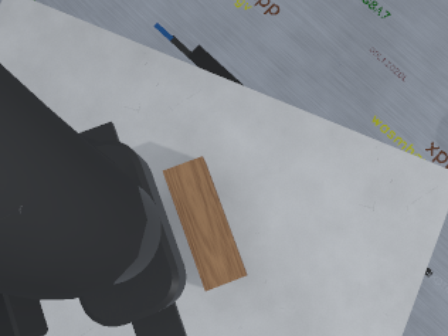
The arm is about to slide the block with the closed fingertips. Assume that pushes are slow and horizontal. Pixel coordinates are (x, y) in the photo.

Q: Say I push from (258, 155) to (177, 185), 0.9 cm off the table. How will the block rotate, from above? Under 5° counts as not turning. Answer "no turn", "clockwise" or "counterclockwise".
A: counterclockwise
